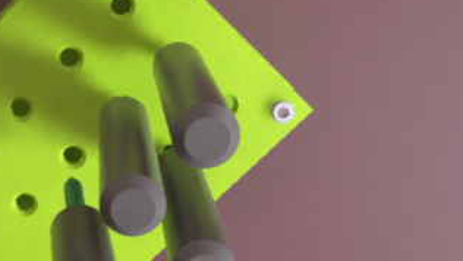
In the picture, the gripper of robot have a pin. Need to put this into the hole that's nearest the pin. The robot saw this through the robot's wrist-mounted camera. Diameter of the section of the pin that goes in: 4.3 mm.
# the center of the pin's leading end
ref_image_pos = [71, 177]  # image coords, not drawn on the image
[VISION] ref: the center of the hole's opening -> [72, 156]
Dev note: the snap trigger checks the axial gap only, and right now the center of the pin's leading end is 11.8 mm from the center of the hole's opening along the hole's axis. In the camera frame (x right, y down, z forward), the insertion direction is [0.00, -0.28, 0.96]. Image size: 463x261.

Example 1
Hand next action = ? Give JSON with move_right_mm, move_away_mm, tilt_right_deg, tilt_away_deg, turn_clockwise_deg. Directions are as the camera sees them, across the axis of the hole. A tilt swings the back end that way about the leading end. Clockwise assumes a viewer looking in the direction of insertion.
{"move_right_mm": -0.2, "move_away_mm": -1.1, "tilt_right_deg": -5, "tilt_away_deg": 1, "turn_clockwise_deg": 0}
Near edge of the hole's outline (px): [73, 147]
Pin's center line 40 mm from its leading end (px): [82, 249]
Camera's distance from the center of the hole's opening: 20.8 cm
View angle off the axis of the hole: 20°
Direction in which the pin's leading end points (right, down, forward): [-0.08, -0.26, 0.96]
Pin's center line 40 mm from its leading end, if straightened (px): [65, 253]
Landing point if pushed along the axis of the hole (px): [72, 160]
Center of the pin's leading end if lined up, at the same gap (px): [71, 173]
